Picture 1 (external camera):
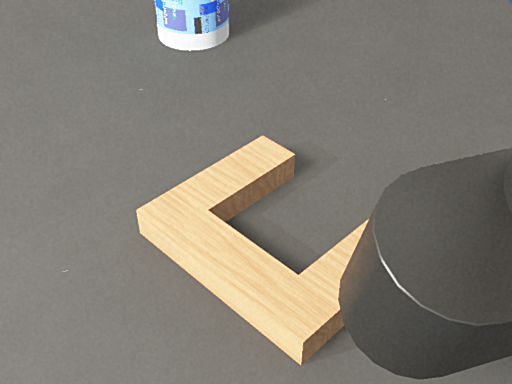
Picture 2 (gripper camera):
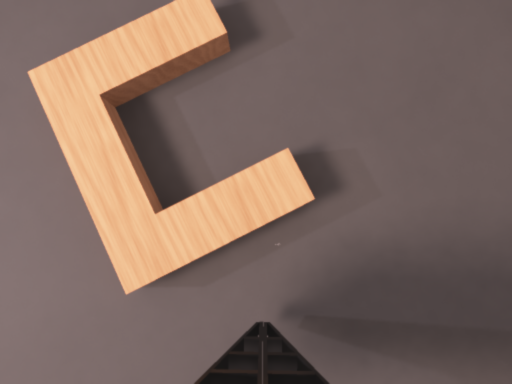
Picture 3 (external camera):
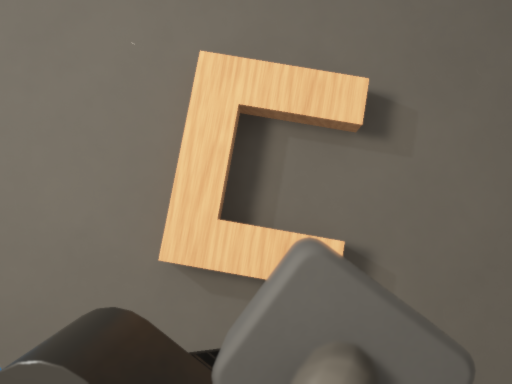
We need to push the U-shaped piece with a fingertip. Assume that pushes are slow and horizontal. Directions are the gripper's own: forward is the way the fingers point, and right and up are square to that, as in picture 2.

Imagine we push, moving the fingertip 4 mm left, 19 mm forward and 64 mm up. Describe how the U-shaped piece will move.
It slides, and turns counterclockwise by about 10° (seen from above).

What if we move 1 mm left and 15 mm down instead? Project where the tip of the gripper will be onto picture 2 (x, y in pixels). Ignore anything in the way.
[261, 353]
